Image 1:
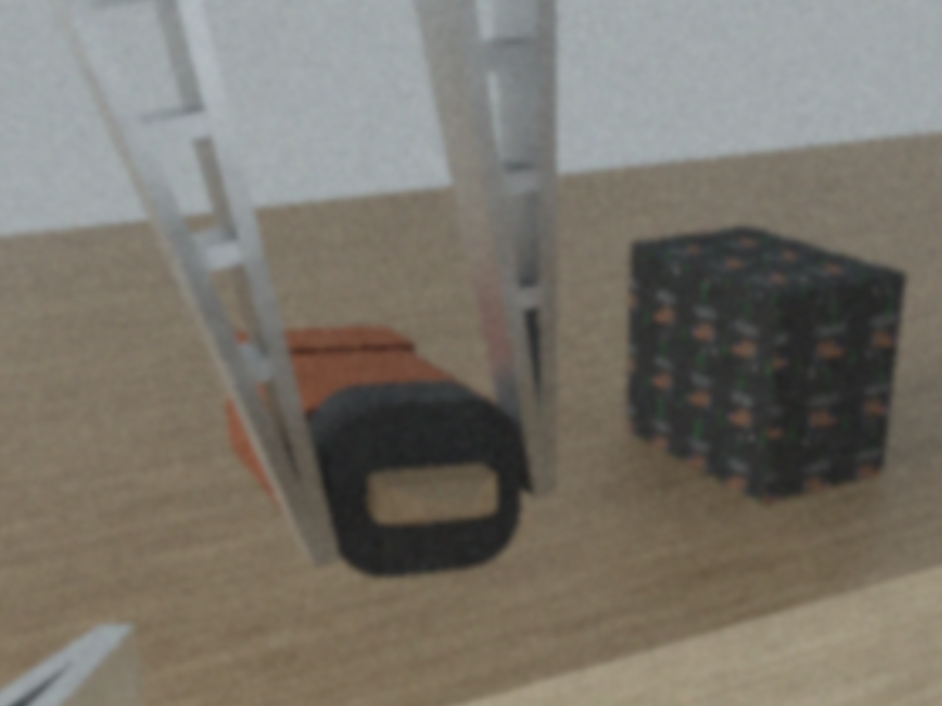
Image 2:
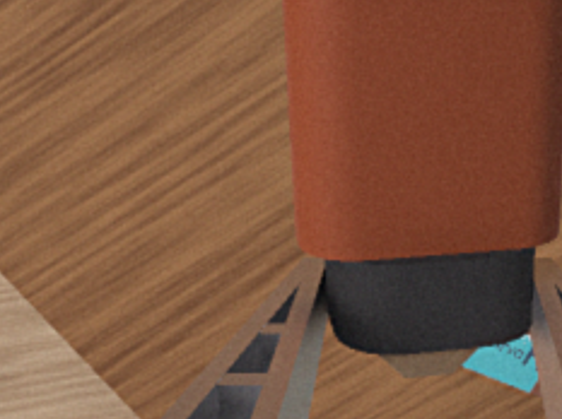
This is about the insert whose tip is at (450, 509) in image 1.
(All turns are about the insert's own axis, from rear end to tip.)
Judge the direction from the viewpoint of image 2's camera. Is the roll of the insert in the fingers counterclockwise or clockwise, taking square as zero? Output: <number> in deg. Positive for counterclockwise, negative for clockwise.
12
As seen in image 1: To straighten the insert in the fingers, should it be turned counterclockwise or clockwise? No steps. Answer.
Counterclockwise
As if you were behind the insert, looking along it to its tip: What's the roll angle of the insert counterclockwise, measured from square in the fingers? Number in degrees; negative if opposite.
12
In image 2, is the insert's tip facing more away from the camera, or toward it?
Away
